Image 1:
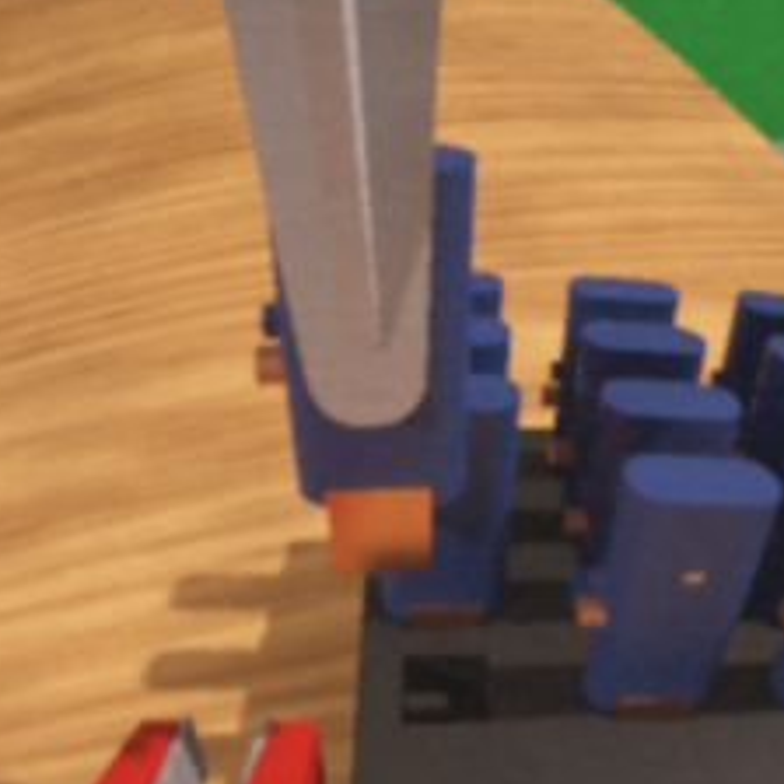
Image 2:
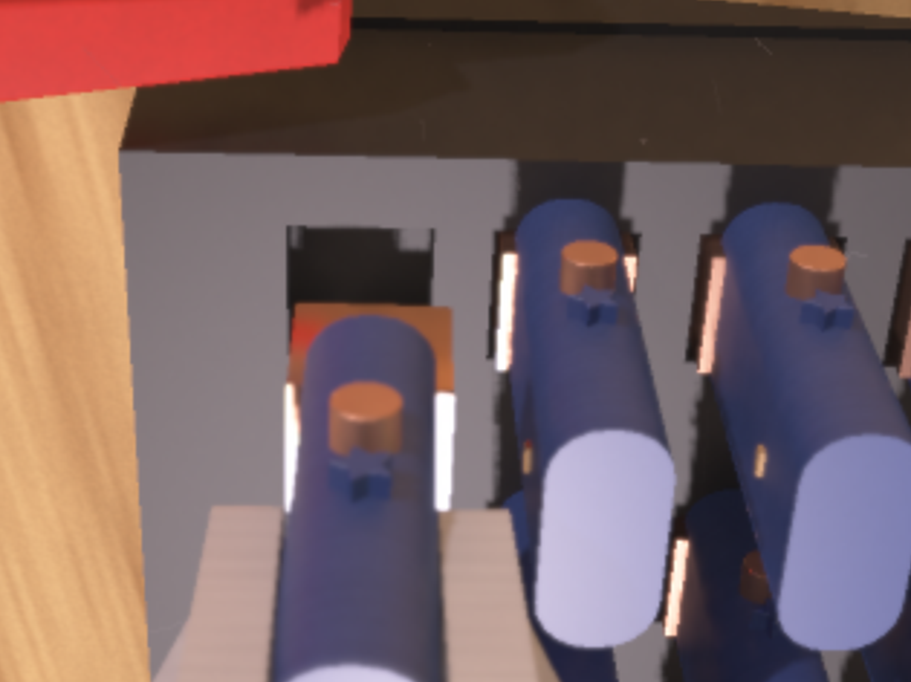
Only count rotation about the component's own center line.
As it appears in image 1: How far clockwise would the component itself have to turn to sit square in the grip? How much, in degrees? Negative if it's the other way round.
0.0
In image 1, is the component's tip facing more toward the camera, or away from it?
Away
